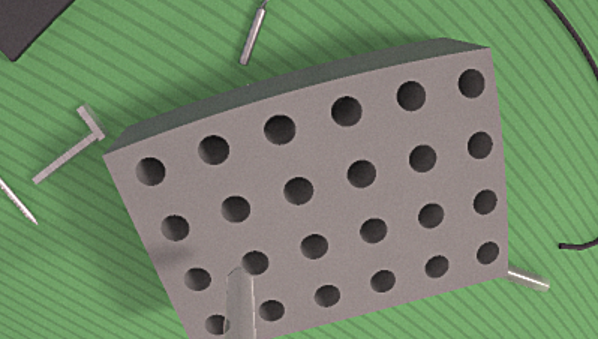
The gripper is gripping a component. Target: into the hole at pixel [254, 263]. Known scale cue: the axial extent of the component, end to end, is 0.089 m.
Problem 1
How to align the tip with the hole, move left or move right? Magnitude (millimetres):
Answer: Right, 7.1 mm

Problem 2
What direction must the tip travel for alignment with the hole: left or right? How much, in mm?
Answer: Right, 7.1 mm

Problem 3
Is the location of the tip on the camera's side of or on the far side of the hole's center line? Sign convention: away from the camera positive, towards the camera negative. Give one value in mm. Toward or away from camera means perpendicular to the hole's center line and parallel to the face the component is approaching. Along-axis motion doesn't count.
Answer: -9.6

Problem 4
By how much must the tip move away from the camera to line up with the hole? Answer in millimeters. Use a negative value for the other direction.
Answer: 9.6

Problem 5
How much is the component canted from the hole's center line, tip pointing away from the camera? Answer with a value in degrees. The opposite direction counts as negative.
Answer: 0

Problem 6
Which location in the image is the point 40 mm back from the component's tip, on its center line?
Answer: (239, 325)

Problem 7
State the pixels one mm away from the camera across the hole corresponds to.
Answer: 1.8

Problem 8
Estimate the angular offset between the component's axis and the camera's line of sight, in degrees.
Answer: 30 degrees

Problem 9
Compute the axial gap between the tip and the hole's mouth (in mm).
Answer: 20.9 mm

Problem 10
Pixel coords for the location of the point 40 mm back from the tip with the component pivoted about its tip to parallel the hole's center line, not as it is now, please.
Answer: (239, 325)

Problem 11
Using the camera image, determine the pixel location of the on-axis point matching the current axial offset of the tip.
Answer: (256, 286)

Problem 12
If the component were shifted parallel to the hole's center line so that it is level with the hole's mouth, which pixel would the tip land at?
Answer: (239, 245)

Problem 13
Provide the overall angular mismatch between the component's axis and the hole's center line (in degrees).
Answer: 0 degrees
